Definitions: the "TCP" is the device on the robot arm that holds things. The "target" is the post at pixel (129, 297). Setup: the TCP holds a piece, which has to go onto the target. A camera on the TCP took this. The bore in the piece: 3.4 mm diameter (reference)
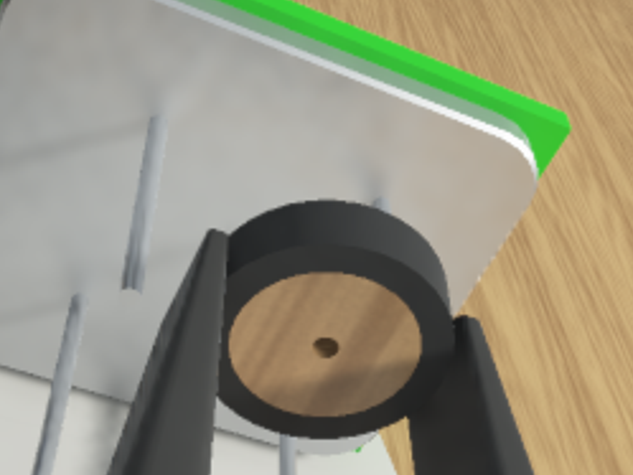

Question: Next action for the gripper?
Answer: Move the piece 25.2 mm to the left and 4.7 mm further from the camera. Then push it straight on.
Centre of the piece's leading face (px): (325, 297)
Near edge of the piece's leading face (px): (337, 196)
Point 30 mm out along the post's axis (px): (101, 469)
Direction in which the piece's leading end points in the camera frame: [-0.04, -0.57, 0.82]
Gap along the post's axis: 3.5 mm
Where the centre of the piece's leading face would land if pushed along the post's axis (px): (324, 280)
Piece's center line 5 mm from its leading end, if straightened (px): (326, 322)
